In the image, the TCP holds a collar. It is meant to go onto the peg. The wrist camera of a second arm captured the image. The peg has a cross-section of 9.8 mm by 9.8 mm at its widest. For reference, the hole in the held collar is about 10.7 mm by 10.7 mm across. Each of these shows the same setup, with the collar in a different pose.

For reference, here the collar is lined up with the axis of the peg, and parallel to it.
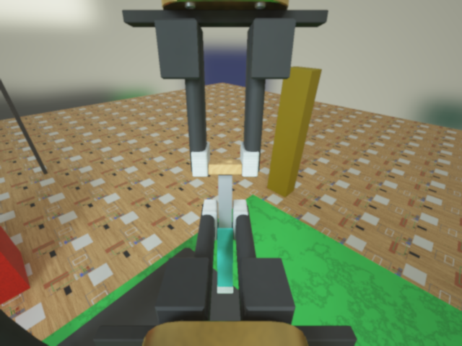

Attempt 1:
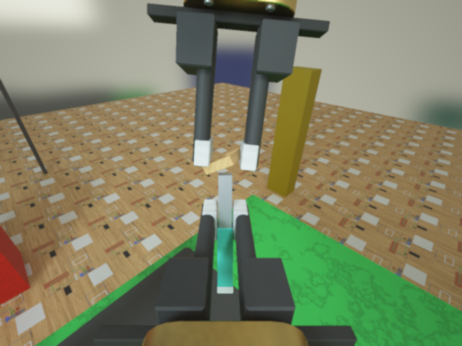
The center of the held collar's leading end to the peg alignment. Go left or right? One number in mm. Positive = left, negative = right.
0.0
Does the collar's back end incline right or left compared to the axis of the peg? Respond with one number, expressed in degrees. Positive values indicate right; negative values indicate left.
-24.3
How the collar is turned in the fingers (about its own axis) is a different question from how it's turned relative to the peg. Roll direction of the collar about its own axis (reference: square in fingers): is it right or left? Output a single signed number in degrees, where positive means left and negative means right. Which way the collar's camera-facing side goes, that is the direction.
22.7
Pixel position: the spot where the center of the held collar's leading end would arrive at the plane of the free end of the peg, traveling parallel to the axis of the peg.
(225, 173)

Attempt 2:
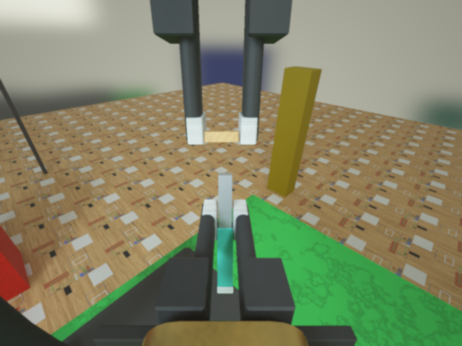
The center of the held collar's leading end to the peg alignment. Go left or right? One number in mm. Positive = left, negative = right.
-2.0
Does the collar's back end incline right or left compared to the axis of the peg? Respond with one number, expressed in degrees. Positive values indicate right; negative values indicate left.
0.0
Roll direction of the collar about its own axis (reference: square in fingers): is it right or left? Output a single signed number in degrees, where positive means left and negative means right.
3.0
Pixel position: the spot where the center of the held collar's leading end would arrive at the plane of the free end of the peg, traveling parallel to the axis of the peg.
(222, 173)

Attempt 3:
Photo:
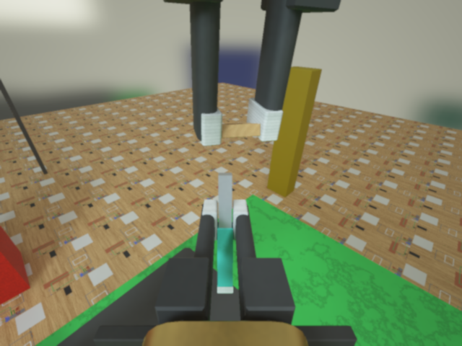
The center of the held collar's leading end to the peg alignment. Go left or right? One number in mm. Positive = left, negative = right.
6.4
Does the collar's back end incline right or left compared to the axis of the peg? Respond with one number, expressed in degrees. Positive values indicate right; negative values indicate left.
-1.4
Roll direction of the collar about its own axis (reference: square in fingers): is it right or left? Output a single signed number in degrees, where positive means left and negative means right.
-0.2
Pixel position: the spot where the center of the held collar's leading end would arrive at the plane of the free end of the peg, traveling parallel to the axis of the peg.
(234, 181)

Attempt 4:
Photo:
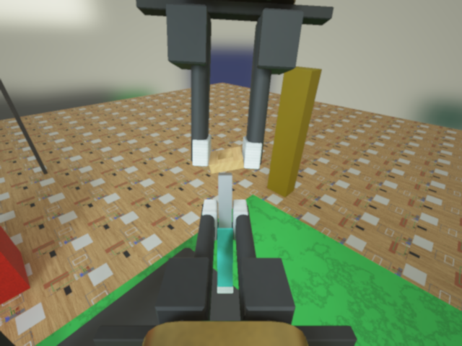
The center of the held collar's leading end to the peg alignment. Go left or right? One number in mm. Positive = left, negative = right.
1.5
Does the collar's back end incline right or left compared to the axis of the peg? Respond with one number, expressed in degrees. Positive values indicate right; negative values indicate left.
-10.3
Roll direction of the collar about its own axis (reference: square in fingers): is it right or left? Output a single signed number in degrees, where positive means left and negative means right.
-2.4
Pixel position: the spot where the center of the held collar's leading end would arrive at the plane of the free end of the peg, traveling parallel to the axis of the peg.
(227, 174)

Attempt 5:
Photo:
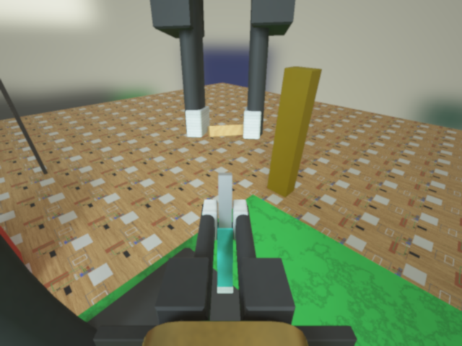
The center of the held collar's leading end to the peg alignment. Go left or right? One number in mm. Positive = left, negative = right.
0.0
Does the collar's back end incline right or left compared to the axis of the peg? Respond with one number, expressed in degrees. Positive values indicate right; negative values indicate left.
-3.0
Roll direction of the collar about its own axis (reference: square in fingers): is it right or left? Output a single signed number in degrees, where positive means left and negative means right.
-15.9
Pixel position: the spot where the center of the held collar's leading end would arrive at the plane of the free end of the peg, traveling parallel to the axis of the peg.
(225, 173)
